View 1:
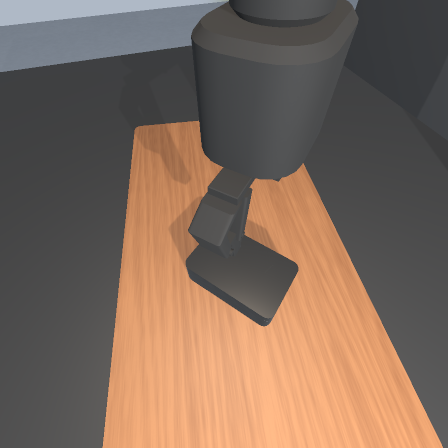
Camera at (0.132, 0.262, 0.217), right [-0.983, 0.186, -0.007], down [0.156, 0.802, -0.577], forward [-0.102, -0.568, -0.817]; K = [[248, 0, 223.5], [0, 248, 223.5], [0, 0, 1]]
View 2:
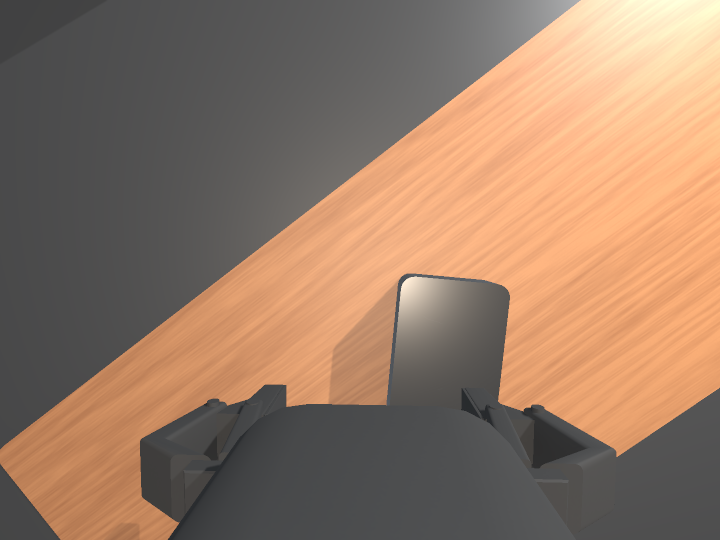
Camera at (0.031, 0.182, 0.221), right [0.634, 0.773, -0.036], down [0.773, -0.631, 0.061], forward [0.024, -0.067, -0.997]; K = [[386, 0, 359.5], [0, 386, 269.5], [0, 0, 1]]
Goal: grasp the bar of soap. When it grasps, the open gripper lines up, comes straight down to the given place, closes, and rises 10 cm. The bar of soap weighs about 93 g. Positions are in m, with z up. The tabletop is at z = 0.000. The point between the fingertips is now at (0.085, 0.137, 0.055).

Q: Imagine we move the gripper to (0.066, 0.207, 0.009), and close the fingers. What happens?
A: It slips out as the fingers close.

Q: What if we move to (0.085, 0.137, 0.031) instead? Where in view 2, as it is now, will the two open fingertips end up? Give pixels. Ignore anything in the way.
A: (297, 383) and (450, 386)
